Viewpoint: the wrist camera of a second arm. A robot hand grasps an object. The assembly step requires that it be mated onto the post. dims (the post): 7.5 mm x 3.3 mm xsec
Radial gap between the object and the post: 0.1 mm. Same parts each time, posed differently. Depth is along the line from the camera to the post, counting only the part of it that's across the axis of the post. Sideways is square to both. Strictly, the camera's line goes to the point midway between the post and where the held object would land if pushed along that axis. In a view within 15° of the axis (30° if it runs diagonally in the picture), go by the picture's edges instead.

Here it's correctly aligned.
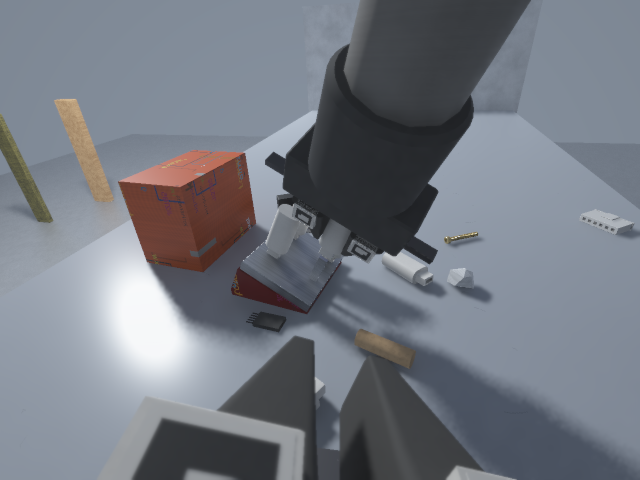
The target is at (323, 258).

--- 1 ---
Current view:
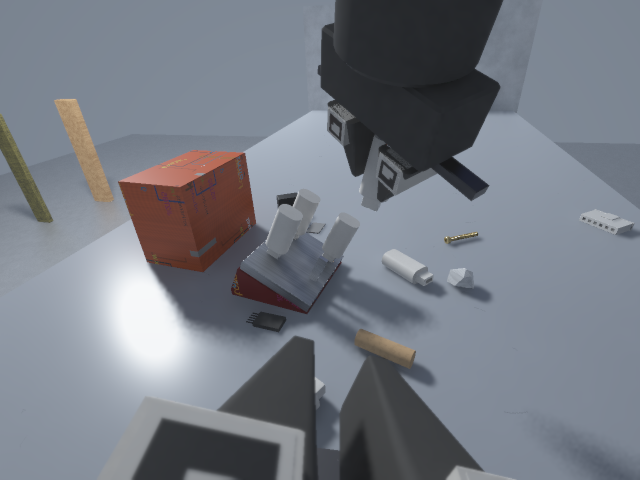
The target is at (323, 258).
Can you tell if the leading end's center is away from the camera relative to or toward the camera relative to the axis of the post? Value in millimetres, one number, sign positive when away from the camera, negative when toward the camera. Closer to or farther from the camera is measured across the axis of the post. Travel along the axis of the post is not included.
-6.5
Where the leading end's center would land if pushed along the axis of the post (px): (333, 270)

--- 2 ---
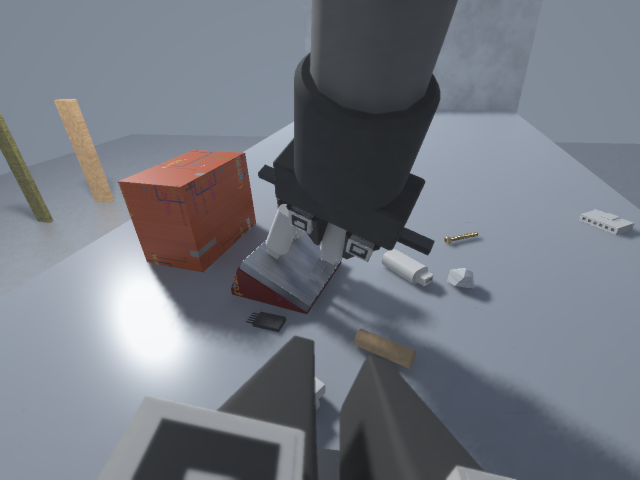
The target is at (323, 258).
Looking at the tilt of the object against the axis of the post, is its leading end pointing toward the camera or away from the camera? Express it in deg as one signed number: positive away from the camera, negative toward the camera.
-2
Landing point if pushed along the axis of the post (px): (328, 260)

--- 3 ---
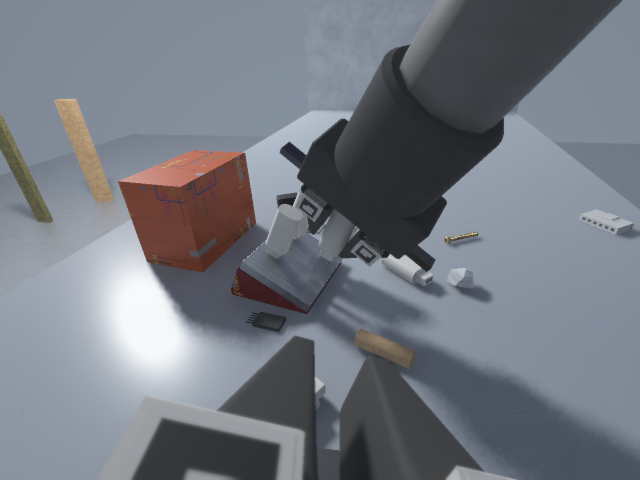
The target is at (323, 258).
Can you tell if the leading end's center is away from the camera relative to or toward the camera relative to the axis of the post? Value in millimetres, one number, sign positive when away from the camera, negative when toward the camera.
0.8
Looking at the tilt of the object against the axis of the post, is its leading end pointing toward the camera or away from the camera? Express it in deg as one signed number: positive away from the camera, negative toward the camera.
0
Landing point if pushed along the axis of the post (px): (325, 258)

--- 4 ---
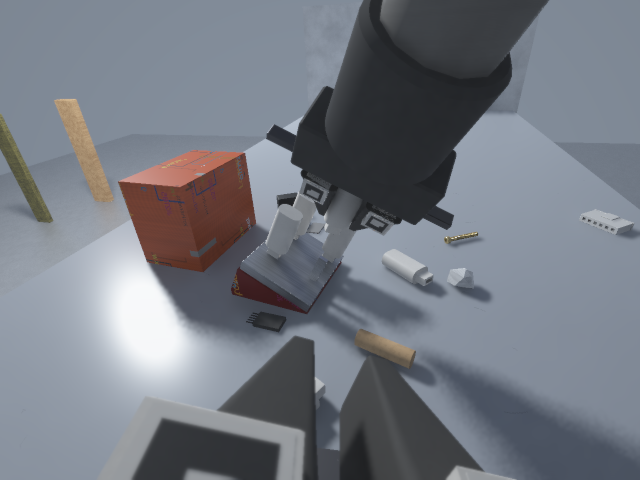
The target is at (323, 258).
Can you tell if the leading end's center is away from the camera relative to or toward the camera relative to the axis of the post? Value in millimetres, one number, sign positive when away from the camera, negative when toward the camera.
2.8
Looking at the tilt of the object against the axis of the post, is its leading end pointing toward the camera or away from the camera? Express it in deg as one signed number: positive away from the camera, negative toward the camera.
0
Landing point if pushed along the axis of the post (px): (319, 253)

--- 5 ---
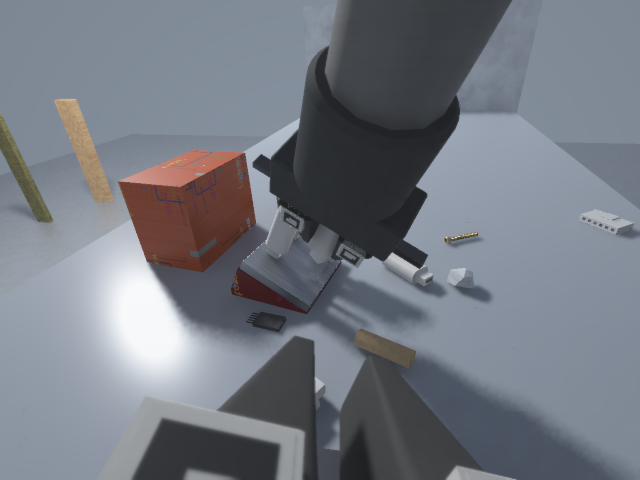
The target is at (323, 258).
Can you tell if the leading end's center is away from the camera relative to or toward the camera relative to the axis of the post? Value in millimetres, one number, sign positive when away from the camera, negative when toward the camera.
-7.7
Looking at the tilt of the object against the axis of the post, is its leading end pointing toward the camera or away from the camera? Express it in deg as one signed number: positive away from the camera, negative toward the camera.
-3
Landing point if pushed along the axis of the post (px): (315, 261)

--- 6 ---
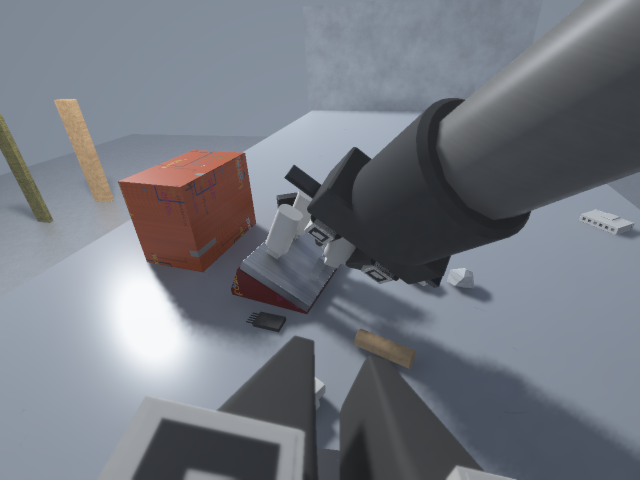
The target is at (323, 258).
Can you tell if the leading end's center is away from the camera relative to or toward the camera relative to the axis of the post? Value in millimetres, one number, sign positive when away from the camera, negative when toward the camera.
-0.8
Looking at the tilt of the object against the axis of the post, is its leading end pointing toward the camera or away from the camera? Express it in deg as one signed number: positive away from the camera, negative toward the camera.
2
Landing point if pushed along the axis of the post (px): (331, 263)

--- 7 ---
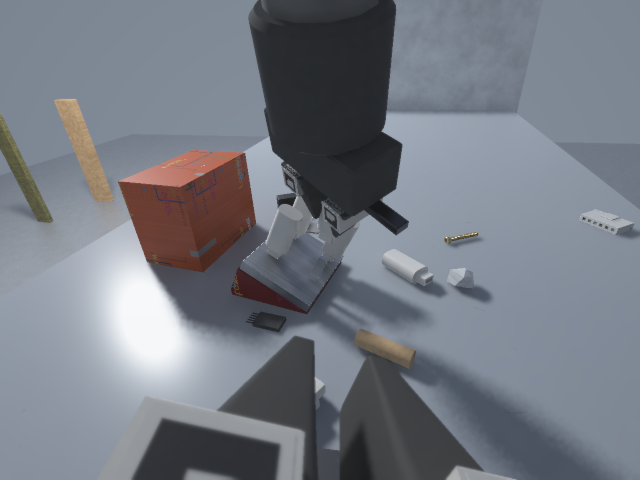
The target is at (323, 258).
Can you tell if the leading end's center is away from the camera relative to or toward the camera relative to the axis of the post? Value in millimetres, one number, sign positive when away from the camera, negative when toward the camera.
0.5
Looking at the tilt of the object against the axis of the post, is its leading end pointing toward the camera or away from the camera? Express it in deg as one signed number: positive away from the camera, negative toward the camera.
-3
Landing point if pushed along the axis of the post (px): (317, 255)
